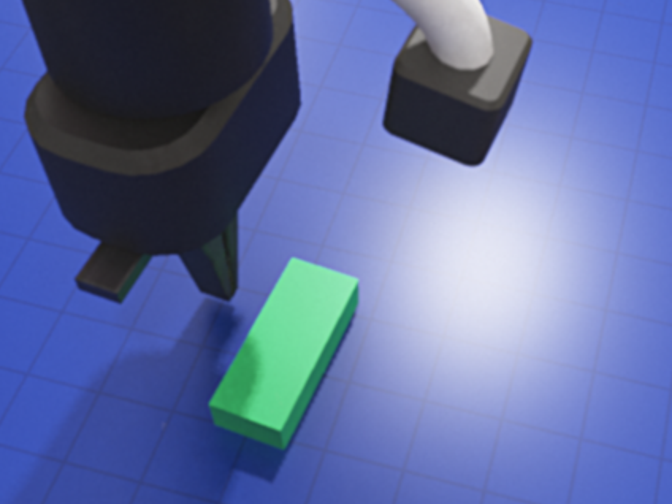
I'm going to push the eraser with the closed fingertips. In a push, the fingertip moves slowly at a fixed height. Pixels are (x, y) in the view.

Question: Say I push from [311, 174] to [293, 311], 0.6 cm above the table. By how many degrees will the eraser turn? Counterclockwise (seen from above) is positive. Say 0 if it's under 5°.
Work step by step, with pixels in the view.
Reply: In the view, it goes mostly down.
The center of mass is at [288, 350].
The push's line passes through the center of mass.
Pushing down, through the center of mass, slides it with almost no turn.
Answer: 0
